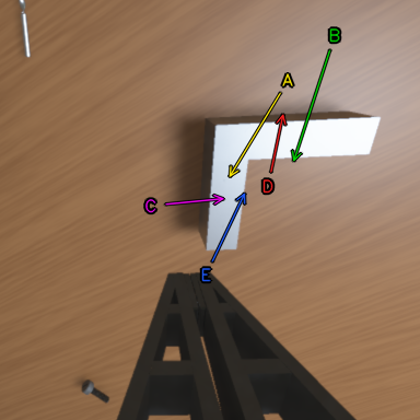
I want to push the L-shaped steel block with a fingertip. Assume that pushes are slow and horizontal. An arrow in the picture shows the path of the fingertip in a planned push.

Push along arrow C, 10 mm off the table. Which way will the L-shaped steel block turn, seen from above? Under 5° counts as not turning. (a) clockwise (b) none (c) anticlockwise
c
